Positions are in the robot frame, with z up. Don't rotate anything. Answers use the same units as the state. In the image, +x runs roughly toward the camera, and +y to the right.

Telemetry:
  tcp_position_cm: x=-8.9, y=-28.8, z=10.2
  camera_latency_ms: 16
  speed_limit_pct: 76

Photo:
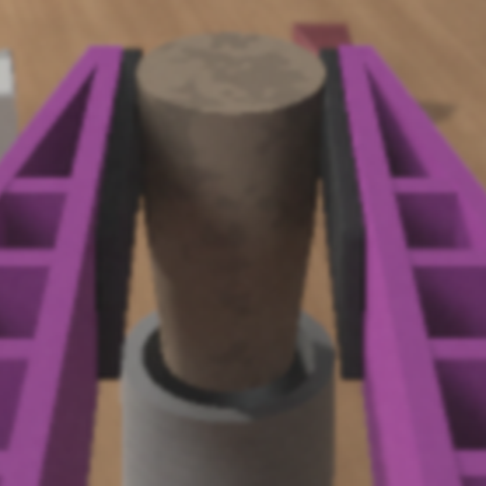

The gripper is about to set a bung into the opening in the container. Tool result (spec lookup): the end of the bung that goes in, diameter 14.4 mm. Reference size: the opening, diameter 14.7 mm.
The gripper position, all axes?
x=-8.9, y=-28.8, z=10.2
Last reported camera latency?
16 ms
